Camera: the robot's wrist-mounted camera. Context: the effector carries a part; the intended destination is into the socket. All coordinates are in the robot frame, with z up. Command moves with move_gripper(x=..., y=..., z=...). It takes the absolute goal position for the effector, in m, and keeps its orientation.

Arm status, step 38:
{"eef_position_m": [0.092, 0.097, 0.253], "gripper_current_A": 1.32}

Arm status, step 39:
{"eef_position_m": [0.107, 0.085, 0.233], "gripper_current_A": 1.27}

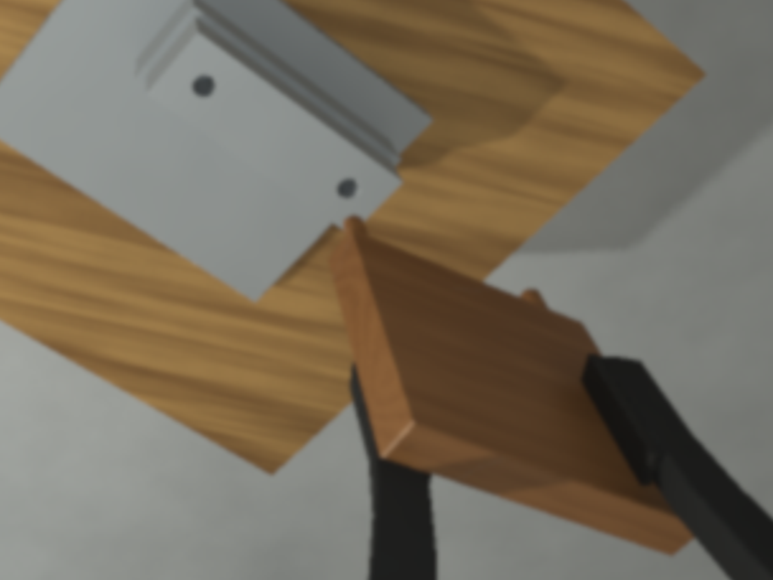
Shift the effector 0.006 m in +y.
move_gripper(x=0.107, y=0.091, z=0.233)
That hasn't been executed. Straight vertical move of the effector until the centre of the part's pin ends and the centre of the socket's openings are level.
move_gripper(x=0.107, y=0.085, z=0.204)
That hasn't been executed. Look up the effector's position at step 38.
[0.092, 0.097, 0.253]
